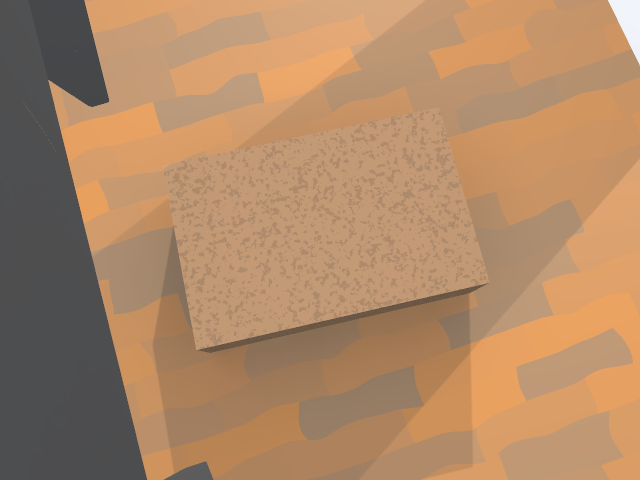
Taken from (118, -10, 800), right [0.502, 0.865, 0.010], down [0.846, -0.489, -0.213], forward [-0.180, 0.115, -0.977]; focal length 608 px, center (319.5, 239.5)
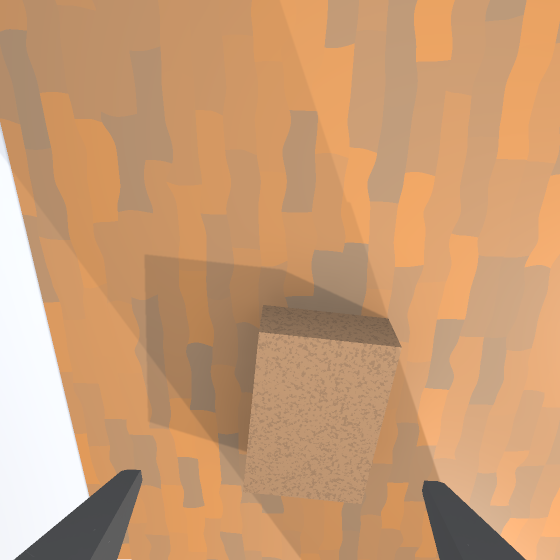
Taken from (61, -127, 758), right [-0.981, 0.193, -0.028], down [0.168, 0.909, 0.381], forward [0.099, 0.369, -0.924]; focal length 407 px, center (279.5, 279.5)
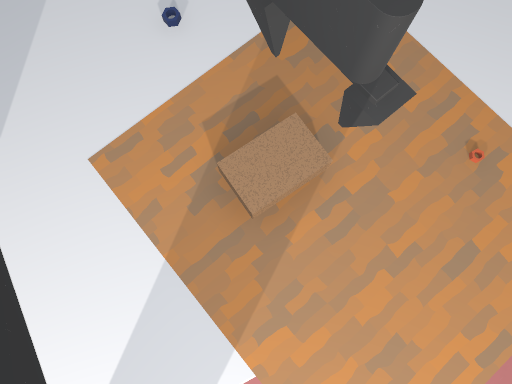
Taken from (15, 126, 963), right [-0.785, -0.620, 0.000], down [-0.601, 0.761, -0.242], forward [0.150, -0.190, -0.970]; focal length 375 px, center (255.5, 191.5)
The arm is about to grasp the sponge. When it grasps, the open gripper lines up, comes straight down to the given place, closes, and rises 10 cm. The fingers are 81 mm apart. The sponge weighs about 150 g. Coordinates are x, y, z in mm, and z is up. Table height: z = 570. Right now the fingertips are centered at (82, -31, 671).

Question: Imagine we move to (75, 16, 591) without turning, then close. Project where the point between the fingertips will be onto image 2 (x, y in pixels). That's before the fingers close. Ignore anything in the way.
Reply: (316, 415)

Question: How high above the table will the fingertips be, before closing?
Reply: 21 mm

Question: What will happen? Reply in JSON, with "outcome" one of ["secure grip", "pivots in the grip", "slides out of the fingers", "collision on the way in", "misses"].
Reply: {"outcome": "secure grip"}
